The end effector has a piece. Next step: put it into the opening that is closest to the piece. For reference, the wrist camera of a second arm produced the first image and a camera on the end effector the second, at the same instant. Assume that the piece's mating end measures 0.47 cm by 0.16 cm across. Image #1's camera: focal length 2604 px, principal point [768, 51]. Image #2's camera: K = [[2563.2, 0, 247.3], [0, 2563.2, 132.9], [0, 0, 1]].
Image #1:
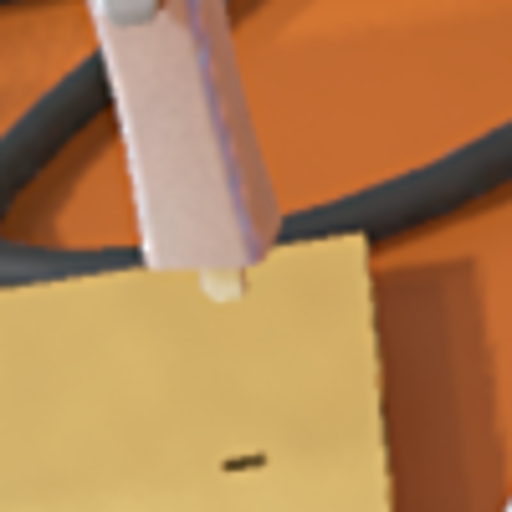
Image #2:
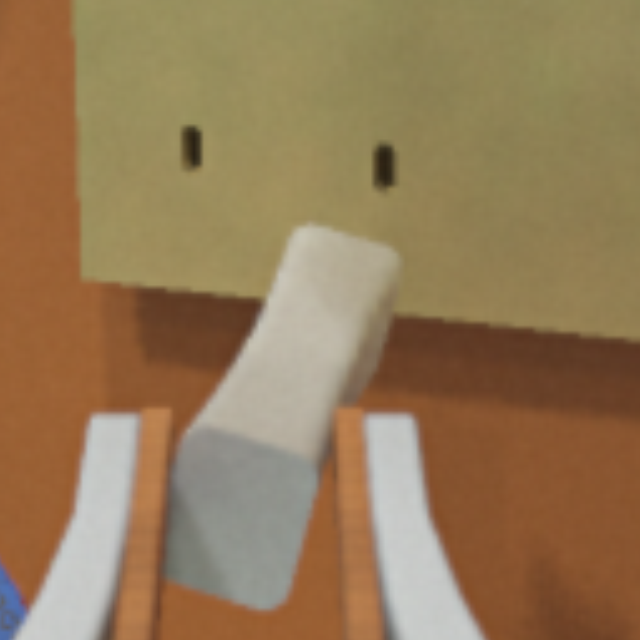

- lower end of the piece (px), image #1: [228, 297]
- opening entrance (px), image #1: [245, 463]
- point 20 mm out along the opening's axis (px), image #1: [211, 324]
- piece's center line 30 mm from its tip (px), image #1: [169, 48]
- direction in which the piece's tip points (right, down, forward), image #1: [0.08, 0.85, 0.52]
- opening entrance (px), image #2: [384, 168]
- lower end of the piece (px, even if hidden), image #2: [348, 272]
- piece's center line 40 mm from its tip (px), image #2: [258, 467]
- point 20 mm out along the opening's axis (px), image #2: [328, 242]
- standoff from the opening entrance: 21 mm
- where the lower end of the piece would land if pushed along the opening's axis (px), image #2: [406, 191]
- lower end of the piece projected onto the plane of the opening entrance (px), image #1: [263, 445]
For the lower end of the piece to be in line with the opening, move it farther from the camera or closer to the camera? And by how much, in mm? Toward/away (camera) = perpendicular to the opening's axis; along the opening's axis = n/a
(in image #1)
closer, 2 mm
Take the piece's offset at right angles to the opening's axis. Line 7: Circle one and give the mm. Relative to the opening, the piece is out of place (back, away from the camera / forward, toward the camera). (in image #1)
Back, away from the camera, 2 mm
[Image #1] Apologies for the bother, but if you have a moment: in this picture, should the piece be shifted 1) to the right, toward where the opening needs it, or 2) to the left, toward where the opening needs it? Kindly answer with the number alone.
2
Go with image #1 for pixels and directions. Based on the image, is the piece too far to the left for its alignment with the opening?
No
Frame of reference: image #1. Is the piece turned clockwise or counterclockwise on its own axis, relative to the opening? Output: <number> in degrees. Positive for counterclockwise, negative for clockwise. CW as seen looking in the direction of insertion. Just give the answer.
-14
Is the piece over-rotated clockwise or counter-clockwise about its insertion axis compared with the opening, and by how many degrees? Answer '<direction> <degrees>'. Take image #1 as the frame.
clockwise 14
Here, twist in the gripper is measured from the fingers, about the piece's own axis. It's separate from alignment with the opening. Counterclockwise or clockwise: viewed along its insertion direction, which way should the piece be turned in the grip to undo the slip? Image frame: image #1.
It should be turned counterclockwise in the grip.
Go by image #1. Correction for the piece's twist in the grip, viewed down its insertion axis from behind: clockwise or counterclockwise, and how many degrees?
Counterclockwise 13°
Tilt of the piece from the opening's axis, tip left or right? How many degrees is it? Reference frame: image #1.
0°
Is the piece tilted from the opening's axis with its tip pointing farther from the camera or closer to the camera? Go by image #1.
closer
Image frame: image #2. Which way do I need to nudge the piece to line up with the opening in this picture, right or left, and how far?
Left, 2 mm
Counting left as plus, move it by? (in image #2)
2 mm
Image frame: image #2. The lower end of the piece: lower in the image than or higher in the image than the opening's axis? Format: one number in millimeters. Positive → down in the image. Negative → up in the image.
2
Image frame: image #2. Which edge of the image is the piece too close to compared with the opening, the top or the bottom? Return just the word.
bottom
